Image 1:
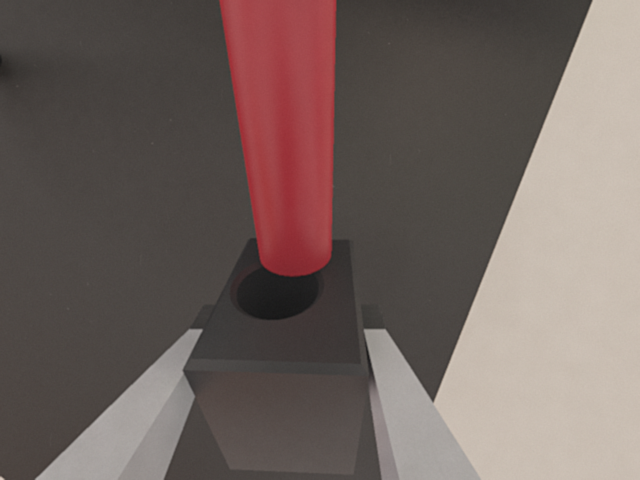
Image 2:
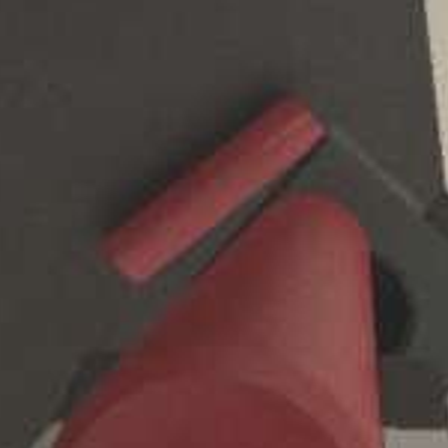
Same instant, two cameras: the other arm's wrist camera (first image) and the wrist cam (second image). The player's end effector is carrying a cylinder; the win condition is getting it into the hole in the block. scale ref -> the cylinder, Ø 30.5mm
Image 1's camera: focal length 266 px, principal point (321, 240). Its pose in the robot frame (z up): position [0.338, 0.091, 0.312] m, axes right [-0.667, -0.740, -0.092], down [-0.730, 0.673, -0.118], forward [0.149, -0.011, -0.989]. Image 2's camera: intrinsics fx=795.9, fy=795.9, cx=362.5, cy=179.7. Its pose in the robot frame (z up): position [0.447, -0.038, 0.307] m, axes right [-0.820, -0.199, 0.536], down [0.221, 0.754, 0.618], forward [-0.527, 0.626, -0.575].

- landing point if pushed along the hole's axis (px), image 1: (296, 257)
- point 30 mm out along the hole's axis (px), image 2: (344, 351)
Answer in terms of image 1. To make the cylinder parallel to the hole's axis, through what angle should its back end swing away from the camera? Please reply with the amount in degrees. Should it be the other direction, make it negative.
0
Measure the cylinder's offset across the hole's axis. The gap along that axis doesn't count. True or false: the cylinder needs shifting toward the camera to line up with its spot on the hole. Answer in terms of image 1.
True
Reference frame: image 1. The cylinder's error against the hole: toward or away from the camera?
Away
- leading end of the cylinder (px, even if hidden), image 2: (307, 254)
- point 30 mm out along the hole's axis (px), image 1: (269, 213)
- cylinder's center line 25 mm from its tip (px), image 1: (292, 204)
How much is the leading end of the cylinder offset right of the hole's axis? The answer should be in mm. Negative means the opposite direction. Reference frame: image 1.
8.3
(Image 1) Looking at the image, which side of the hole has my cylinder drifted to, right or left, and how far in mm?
Right, 8.3 mm
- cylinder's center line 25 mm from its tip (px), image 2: (299, 274)
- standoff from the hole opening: 0.1 mm
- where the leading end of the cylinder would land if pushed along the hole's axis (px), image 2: (307, 254)
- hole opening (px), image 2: (347, 315)
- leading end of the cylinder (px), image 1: (296, 256)
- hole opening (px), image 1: (278, 284)
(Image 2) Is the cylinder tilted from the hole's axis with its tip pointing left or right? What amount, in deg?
0 degrees
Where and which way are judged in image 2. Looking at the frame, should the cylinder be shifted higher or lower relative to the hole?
Lower
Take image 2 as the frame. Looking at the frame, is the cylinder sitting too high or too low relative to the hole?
Too high
